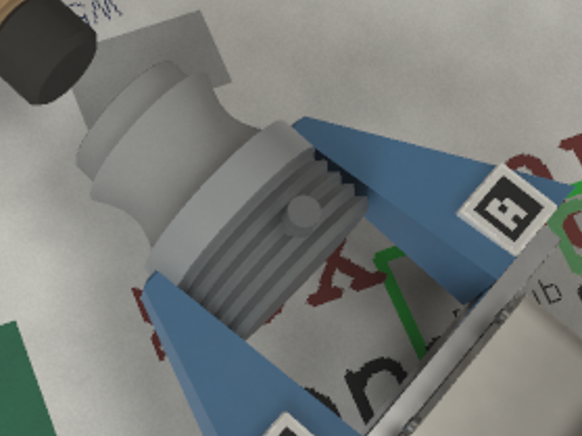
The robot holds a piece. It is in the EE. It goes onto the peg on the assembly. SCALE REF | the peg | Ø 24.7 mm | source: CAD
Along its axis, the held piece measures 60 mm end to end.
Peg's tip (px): [67, 73]
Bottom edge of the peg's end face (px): [40, 103]
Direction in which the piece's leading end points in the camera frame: [-0.70, -0.68, 0.21]
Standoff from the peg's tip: 17.3 mm
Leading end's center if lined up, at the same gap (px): [116, 117]
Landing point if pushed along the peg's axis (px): [76, 70]
